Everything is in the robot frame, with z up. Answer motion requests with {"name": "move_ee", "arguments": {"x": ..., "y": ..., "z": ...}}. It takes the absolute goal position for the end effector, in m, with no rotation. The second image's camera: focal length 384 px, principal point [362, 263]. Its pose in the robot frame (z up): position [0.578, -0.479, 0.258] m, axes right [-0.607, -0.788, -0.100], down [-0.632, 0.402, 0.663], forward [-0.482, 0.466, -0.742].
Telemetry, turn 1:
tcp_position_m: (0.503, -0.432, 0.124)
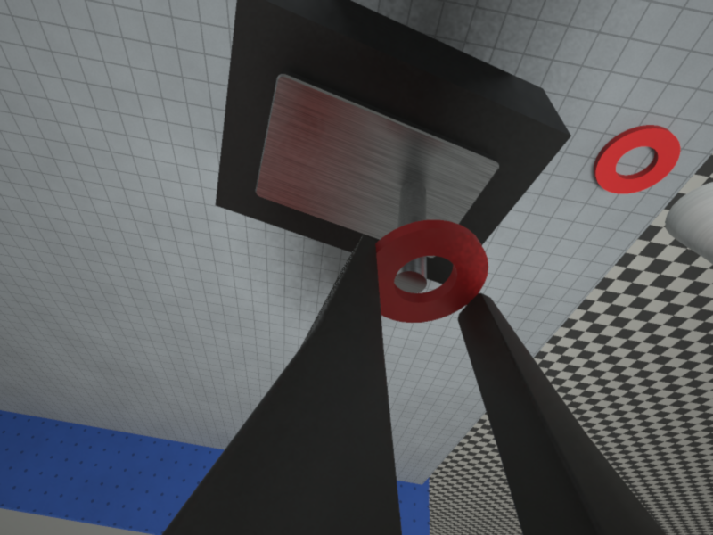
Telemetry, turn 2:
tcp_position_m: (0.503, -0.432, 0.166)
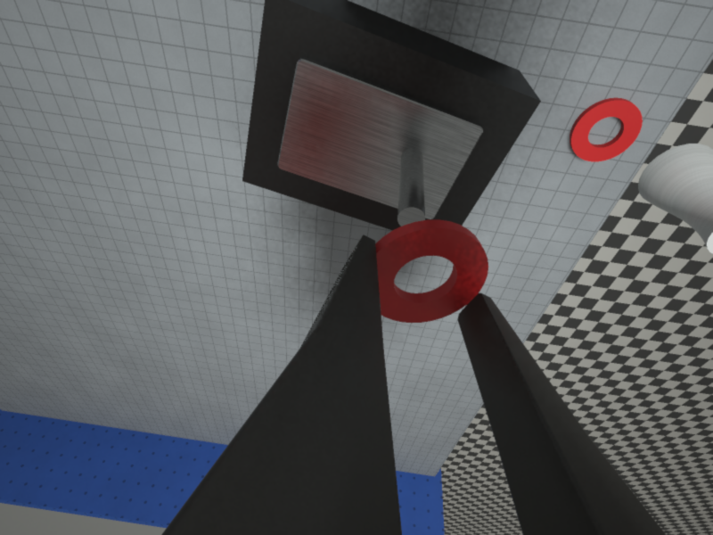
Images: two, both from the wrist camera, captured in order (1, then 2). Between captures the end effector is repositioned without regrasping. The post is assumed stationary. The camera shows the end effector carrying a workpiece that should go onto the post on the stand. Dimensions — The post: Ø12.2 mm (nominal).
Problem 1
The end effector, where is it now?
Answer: (0.503, -0.432, 0.166)
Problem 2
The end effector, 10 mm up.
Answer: {"name": "move_ee", "arguments": {"x": 0.503, "y": -0.432, "z": 0.176}}
